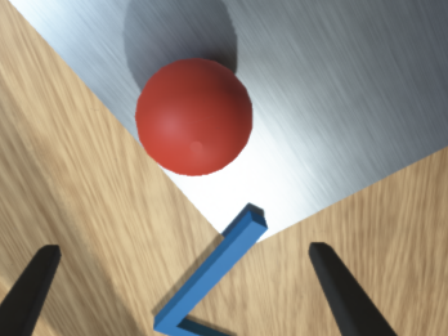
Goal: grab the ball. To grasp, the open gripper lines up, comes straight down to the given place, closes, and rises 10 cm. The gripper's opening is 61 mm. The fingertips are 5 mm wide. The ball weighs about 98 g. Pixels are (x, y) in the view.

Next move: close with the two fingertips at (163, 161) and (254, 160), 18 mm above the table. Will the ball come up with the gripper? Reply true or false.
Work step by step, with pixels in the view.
Way in: clear.
Between the pads: nothing. They close 2 mm to the side of it.
Answer: false
